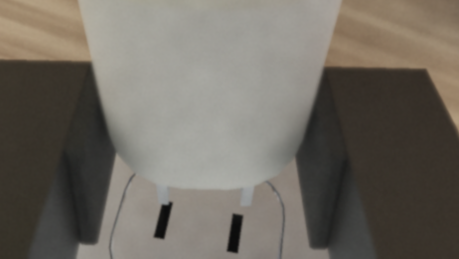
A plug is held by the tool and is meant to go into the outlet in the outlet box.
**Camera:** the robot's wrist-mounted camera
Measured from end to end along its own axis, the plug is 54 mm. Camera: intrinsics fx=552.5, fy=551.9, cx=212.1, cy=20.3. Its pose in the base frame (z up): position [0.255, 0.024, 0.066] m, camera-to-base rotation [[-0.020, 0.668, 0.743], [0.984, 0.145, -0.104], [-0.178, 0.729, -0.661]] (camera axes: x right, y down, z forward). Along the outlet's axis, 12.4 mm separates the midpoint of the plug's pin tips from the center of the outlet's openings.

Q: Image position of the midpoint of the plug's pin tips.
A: [205, 186]
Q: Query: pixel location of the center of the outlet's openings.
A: [199, 226]
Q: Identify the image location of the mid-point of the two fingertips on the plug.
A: [206, 106]
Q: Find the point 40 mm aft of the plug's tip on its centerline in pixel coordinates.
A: [208, 17]
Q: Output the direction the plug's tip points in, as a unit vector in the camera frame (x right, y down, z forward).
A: [-0.02, 0.67, 0.74]
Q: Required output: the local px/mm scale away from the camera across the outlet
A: 5.7
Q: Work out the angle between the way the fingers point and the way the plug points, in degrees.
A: 74.8°
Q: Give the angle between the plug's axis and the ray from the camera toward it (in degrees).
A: 25.2°
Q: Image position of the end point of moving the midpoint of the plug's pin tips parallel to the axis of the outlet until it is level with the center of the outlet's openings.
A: [204, 218]
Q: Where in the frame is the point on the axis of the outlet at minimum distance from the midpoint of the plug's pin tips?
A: [199, 195]
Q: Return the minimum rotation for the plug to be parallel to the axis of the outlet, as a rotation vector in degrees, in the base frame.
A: [0, 0, 0]
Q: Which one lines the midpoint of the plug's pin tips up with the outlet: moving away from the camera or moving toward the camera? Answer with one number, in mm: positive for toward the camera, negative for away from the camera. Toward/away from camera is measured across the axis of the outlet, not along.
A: 1
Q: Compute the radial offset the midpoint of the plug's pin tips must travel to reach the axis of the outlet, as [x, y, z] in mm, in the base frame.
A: [0.0, -0.6, 1.6]
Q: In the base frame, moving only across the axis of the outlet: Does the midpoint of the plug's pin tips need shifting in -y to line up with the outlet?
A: yes
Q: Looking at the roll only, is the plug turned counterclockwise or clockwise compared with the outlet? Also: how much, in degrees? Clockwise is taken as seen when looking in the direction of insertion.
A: counterclockwise, 9.5°
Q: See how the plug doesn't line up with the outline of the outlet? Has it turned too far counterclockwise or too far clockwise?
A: counterclockwise
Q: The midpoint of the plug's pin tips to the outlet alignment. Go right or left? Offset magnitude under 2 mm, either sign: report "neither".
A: neither
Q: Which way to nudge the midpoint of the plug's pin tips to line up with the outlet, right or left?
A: left
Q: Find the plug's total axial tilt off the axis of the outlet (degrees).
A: 0.0°
